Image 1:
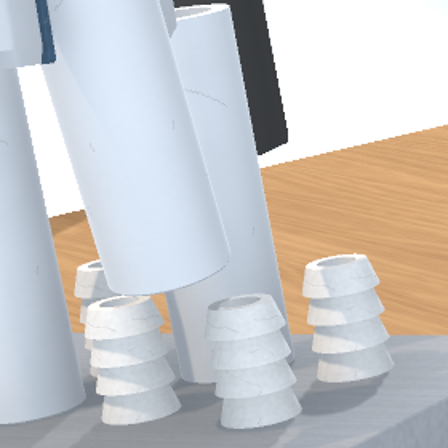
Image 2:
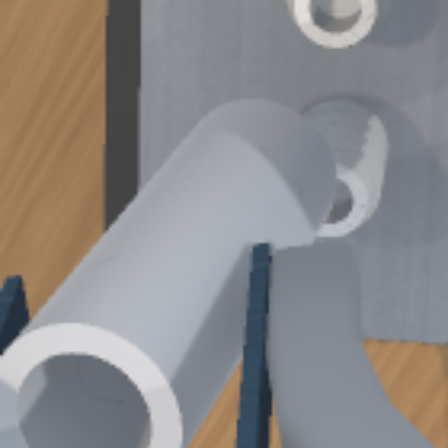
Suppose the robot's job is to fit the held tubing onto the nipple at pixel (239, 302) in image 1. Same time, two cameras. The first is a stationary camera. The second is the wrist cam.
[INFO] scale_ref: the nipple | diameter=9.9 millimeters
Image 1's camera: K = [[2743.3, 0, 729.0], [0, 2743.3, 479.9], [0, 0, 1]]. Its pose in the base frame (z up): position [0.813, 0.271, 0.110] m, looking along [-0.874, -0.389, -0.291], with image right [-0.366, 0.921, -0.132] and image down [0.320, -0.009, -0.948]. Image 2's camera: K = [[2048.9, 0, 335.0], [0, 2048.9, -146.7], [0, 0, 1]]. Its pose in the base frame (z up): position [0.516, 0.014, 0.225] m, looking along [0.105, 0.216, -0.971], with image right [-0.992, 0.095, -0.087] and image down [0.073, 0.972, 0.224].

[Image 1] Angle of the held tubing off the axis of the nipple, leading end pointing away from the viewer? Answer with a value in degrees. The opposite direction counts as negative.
+7.4
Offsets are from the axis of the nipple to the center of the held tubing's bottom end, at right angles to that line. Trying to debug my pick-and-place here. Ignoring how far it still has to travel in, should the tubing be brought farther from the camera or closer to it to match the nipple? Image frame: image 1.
Farther
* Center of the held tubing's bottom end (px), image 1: (170, 271)
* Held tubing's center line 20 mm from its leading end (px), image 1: (123, 112)
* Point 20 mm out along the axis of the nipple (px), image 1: (208, 138)
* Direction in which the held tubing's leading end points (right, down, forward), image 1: [0.19, 0.89, 0.42]
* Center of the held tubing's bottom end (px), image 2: (260, 173)
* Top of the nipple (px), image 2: (327, 200)
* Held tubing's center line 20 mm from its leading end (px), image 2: (195, 263)
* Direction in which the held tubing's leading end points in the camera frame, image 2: [0.24, -0.23, 0.94]
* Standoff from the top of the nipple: 5.3 mm
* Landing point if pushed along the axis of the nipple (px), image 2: (267, 152)
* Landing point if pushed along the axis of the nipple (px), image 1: (179, 315)
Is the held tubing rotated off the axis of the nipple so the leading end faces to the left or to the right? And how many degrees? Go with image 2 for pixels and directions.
8.4° right
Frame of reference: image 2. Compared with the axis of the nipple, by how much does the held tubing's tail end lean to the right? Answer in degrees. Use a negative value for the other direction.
-8.4
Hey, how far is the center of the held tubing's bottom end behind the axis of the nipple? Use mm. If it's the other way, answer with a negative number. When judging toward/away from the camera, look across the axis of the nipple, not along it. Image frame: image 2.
-3.1
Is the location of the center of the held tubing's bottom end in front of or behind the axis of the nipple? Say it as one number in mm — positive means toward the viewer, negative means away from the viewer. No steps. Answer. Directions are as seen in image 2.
+3.1
